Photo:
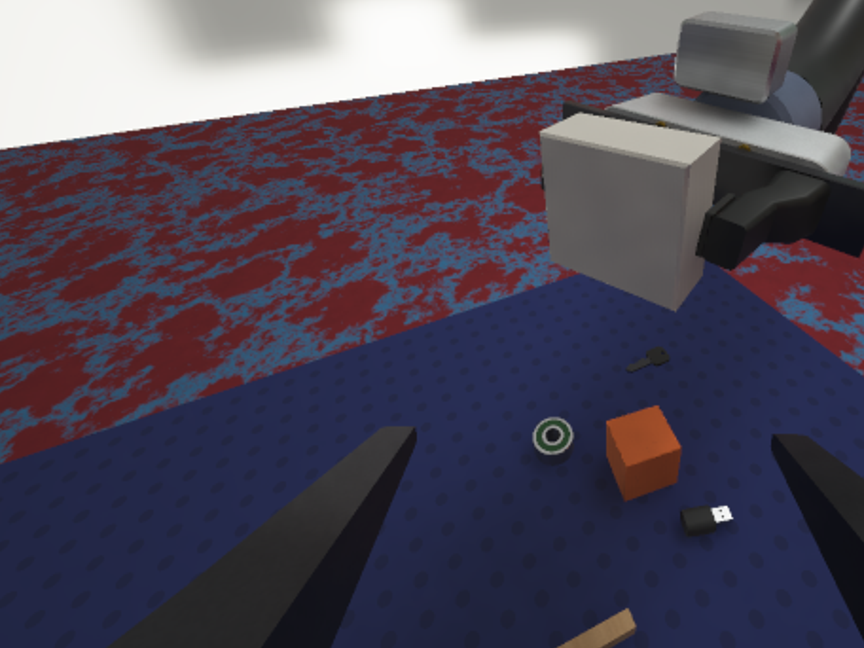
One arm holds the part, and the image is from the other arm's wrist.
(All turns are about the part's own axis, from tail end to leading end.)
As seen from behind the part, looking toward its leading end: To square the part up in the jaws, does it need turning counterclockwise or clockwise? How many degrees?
Counterclockwise, 5°

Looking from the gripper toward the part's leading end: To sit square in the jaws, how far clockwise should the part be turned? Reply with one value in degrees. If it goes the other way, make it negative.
-5

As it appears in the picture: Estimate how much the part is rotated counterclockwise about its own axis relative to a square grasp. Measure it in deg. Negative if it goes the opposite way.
5

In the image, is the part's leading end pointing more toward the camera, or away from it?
Toward
